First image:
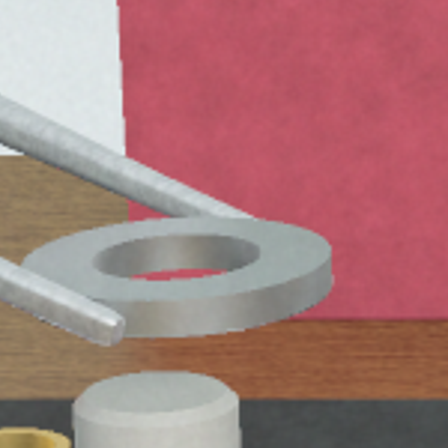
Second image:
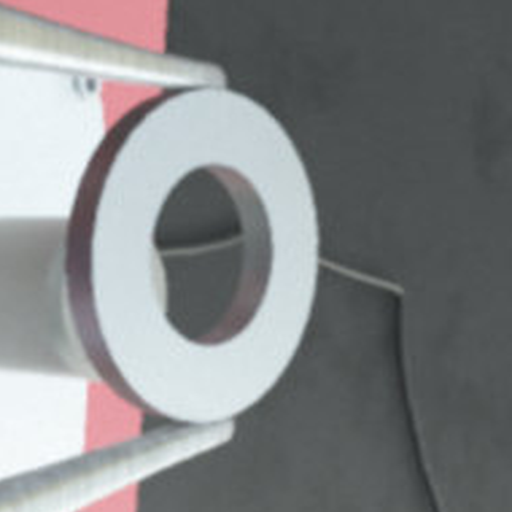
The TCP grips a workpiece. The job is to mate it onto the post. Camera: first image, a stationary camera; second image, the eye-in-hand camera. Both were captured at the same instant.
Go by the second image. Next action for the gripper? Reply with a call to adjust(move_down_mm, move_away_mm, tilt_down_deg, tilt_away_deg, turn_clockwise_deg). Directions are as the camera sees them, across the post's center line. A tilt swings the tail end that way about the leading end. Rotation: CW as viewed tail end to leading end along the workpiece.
adjust(5.9, -0.1, -2, 0, 0)
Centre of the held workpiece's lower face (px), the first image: (179, 292)
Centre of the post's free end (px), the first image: (155, 391)
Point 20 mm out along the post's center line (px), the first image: (147, 242)
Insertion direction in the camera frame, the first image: [0.02, 0.94, 0.34]
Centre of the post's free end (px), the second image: (115, 298)
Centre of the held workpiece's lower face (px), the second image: (185, 253)
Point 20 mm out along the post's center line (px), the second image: (231, 302)
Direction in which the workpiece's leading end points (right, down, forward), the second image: [-0.73, 0.01, 0.68]
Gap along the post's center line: 12 mm
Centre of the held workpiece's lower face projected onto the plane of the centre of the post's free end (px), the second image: (117, 252)
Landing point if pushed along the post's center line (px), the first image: (183, 380)

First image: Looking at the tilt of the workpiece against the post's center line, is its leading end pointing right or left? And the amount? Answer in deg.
1° right

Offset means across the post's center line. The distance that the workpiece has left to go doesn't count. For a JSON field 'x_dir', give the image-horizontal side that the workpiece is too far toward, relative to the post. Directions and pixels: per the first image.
right

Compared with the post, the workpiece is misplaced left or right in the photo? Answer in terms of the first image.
Right
